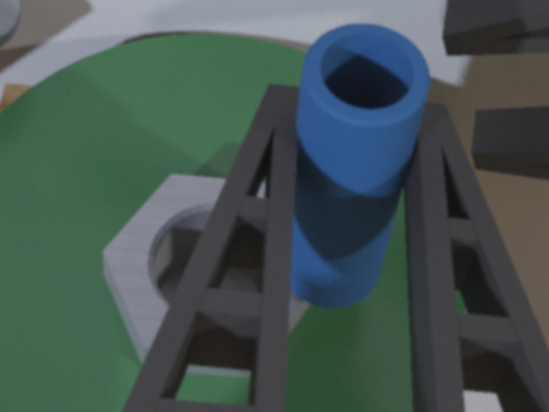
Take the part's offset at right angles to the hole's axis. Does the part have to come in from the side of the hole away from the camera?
Yes
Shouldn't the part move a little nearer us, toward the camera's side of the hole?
Yes
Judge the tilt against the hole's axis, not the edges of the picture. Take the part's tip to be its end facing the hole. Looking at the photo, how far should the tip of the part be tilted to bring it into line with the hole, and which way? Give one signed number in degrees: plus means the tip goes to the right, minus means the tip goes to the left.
-1.6°
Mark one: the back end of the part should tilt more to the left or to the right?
right
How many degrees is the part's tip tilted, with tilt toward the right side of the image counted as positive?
1.6°
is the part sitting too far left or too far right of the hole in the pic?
too far right
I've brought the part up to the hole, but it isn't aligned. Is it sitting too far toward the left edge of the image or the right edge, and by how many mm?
The right edge, 19.3 mm
